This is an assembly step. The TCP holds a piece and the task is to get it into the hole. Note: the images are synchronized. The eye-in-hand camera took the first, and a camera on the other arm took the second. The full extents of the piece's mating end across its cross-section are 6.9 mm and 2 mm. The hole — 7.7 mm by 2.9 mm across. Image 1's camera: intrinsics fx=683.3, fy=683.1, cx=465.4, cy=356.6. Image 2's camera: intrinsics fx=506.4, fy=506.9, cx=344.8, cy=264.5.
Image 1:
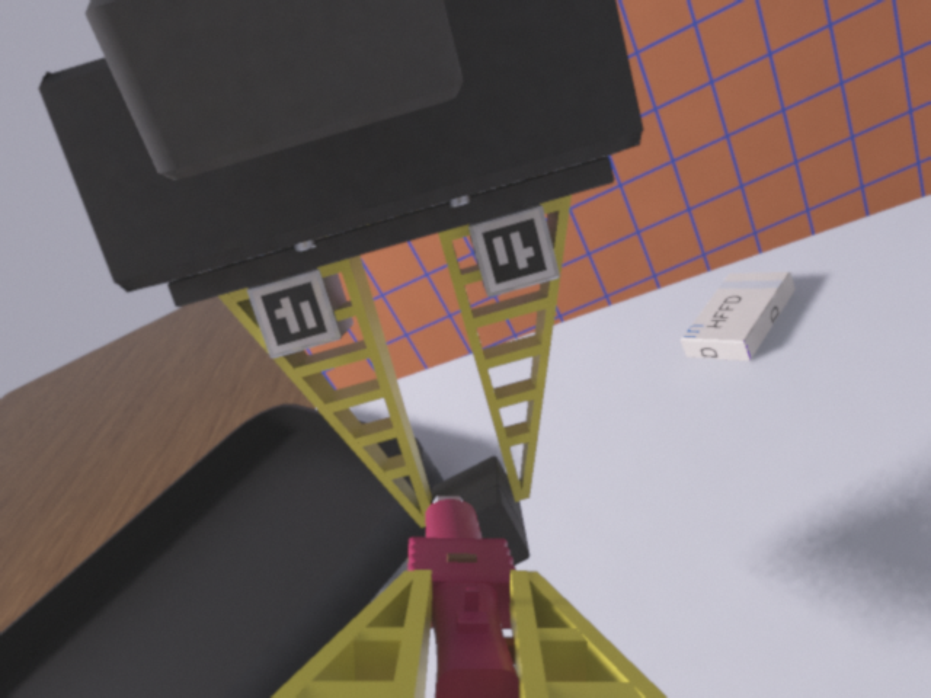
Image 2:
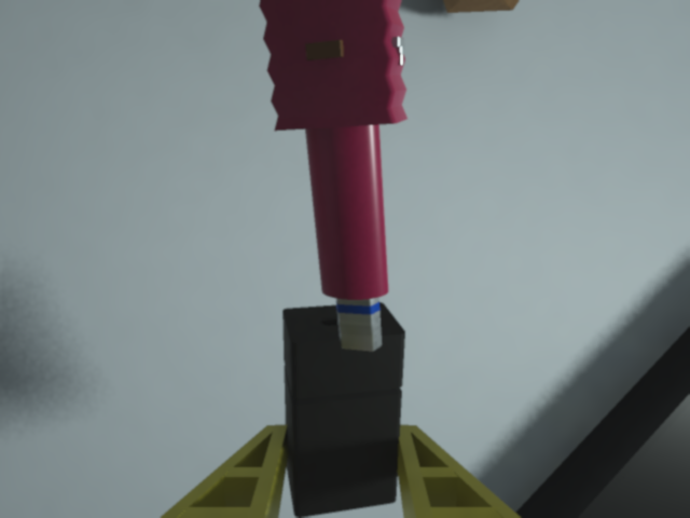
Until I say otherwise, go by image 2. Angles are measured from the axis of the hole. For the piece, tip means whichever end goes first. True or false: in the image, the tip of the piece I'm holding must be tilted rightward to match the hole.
False
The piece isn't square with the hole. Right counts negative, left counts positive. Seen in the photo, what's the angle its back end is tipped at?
5°
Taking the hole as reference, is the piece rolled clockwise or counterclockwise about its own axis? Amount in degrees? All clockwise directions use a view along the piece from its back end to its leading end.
Clockwise, 31°
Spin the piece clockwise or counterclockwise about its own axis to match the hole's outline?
Counterclockwise
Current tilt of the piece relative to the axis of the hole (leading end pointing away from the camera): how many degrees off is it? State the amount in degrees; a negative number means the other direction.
2
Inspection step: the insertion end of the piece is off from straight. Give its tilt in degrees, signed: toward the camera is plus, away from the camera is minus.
-2°
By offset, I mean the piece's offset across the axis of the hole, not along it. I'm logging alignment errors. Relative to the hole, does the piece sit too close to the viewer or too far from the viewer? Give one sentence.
It sits too close to the viewer.
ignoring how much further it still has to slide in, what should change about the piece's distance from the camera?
make it farther
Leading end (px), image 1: (448, 500)
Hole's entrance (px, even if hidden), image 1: (477, 548)
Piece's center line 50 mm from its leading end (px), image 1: (464, 605)
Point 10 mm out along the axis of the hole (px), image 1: (477, 569)
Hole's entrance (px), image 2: (341, 320)
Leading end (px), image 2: (359, 346)
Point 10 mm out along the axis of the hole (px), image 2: (341, 267)
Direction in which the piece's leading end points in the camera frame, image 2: [0.08, 0.94, 0.33]
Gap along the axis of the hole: 1.3 mm
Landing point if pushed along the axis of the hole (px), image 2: (359, 354)
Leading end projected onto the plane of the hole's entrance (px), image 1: (448, 498)
